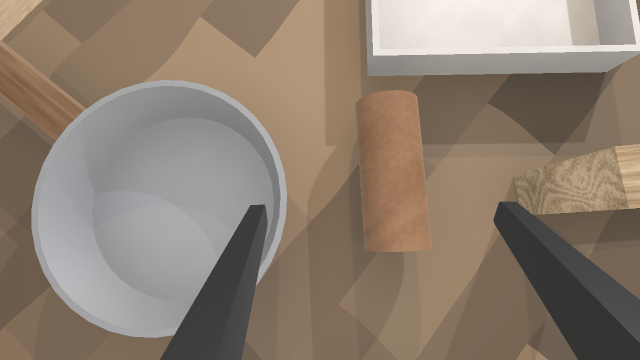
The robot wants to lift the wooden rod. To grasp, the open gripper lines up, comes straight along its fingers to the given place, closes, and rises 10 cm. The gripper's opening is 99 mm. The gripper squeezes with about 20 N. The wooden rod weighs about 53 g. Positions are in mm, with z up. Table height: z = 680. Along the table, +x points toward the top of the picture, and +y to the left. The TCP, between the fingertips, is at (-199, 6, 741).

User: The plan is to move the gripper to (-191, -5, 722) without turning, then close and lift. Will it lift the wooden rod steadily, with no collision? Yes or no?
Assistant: No
